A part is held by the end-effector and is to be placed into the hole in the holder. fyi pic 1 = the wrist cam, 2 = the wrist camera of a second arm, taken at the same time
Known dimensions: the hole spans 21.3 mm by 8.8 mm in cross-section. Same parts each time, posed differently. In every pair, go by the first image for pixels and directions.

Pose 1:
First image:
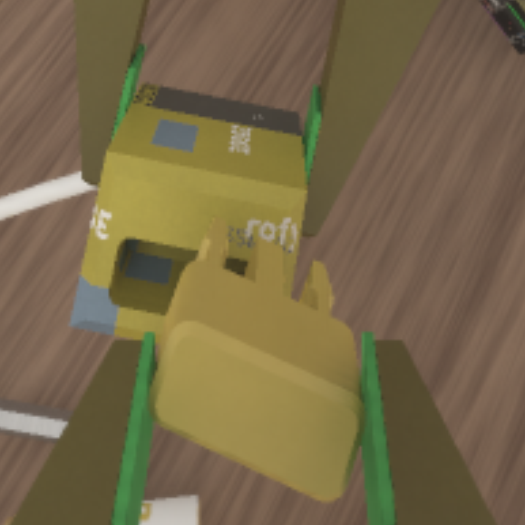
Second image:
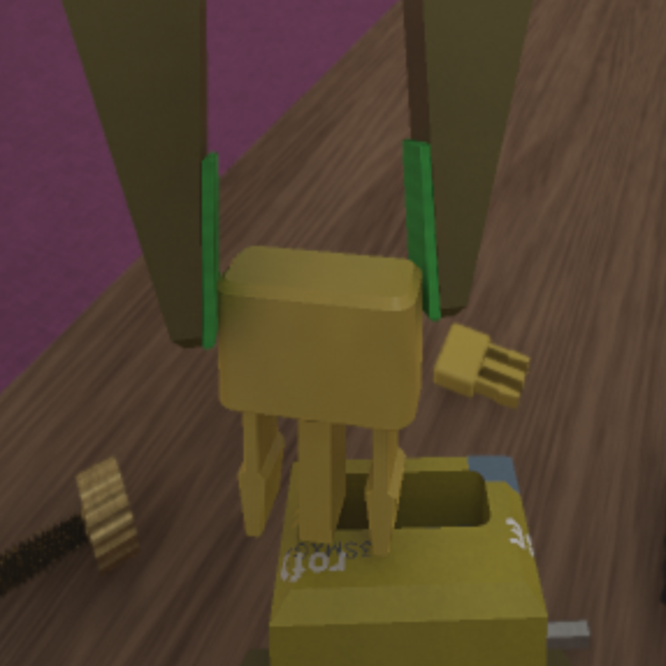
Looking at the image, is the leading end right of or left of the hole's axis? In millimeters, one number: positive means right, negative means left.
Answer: 11

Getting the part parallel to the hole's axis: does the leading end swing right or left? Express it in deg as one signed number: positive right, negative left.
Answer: 0

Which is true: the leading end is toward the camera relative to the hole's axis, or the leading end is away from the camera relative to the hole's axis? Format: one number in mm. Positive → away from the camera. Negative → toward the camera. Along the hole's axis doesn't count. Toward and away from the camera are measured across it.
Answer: -4

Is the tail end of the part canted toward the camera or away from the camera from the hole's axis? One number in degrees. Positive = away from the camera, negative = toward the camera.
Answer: 0

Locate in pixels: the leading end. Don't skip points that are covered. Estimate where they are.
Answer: (260, 266)

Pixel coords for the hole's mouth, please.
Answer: (183, 283)

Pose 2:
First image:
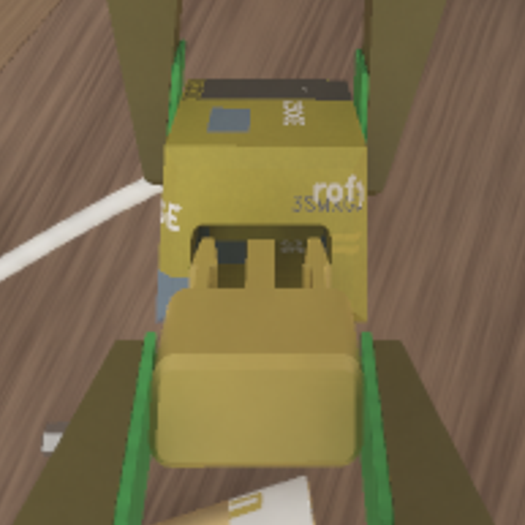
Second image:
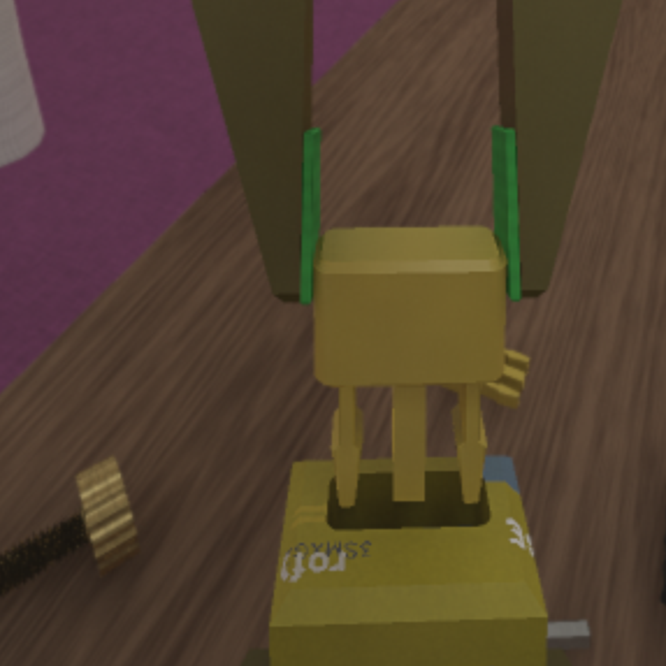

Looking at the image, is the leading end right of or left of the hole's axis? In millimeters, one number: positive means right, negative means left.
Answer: 0

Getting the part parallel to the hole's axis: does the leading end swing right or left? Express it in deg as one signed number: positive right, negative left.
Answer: 0

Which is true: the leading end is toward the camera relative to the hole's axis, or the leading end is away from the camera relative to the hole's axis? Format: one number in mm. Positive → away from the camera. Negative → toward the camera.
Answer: 0

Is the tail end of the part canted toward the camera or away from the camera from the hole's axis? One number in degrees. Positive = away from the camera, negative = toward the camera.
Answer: 0

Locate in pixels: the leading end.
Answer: (260, 266)

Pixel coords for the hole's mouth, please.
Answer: (260, 258)

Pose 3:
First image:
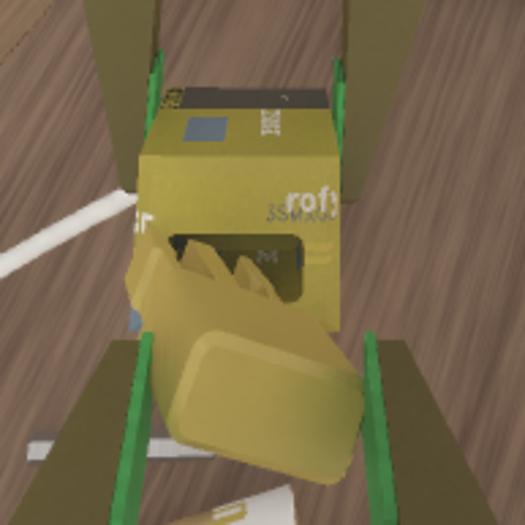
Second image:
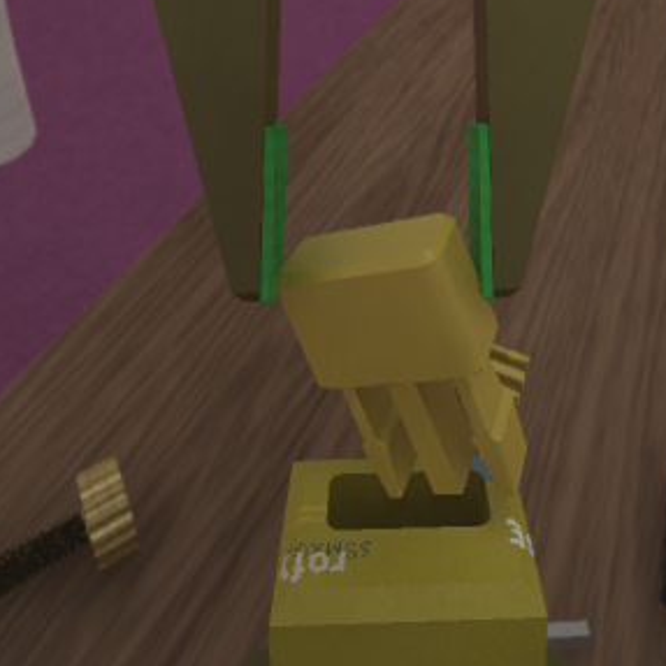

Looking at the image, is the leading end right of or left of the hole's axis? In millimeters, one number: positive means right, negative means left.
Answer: -7

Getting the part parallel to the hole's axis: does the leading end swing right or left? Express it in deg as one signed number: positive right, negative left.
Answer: 22

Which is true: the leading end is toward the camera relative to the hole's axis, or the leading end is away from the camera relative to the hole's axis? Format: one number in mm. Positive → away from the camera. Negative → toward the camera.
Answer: -1

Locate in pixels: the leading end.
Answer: (189, 269)

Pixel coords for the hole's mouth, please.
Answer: (233, 268)

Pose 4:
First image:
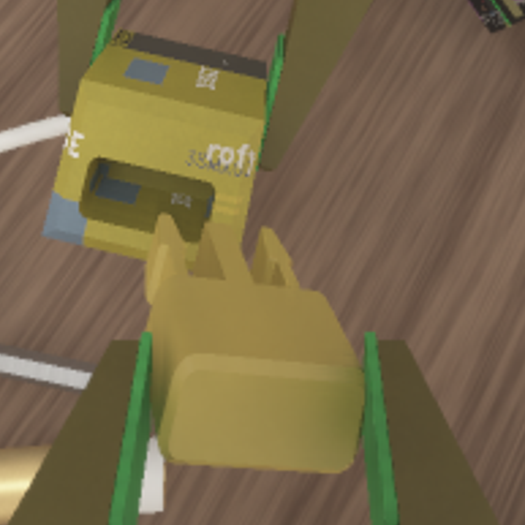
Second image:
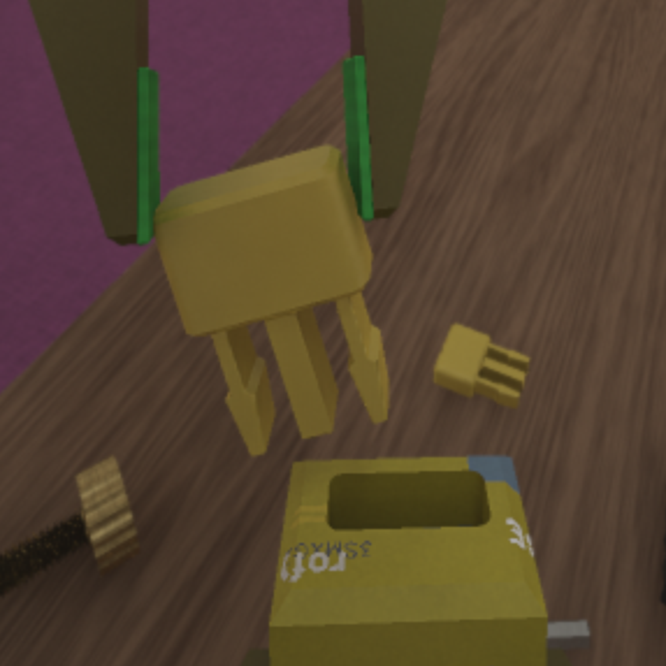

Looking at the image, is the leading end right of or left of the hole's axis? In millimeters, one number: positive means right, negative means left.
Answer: 11

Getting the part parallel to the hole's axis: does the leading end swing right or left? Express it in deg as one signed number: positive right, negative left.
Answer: 16

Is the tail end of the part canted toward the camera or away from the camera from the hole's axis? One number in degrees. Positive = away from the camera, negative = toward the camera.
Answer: 2

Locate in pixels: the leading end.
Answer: (210, 248)

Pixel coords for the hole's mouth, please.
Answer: (147, 199)

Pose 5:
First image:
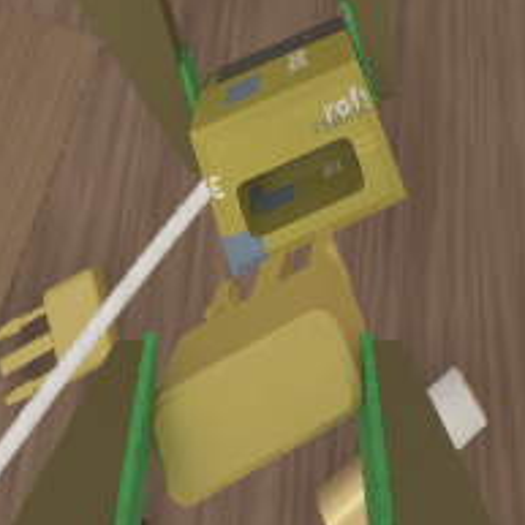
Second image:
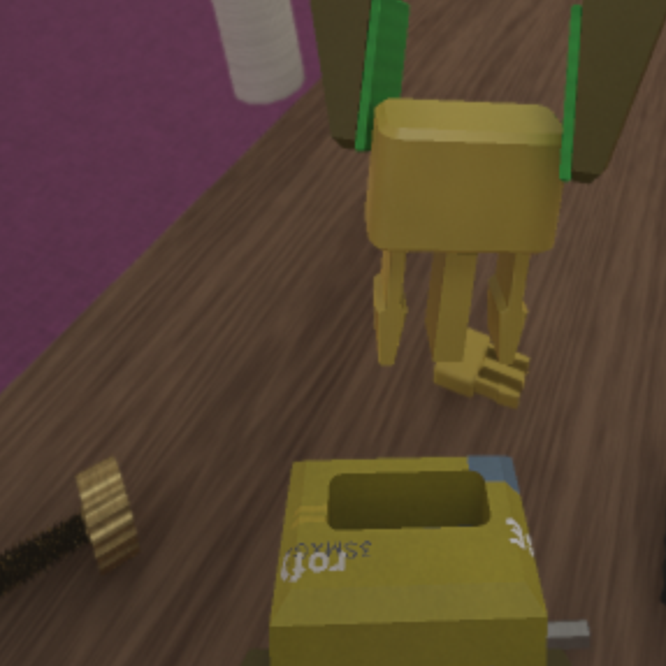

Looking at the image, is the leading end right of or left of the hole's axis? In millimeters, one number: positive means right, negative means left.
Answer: -3

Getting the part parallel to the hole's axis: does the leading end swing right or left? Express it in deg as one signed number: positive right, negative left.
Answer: -7

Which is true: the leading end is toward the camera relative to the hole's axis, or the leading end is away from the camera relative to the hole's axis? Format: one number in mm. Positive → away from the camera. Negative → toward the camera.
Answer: 5

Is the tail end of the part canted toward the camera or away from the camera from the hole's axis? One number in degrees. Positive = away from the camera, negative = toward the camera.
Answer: -4

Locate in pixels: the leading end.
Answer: (284, 281)

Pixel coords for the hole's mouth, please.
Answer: (301, 186)
